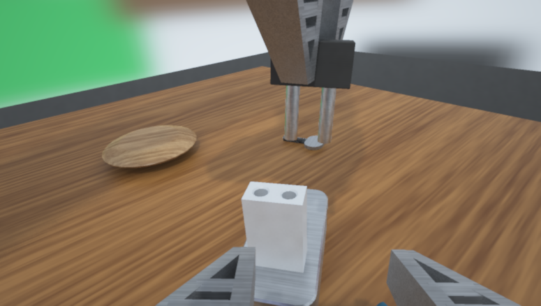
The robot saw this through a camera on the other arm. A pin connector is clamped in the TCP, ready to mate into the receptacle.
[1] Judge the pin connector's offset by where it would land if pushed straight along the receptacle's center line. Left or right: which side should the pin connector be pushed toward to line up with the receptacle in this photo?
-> left
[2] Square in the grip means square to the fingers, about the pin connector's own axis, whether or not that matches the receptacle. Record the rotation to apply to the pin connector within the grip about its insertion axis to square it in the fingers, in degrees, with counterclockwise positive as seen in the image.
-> -16°
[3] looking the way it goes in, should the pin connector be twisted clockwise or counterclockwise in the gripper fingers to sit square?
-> clockwise
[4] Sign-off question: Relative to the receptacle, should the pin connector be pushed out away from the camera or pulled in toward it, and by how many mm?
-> Out away from the camera, 4 mm
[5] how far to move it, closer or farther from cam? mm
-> farther, 4 mm
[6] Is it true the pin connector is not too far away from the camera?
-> Yes
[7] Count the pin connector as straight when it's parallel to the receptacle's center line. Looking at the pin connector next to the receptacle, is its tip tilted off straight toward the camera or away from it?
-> Its tip is tilted off toward the camera.
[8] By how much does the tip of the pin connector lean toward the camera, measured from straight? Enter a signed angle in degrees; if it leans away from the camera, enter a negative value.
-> 5°
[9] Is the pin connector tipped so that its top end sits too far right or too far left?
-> right
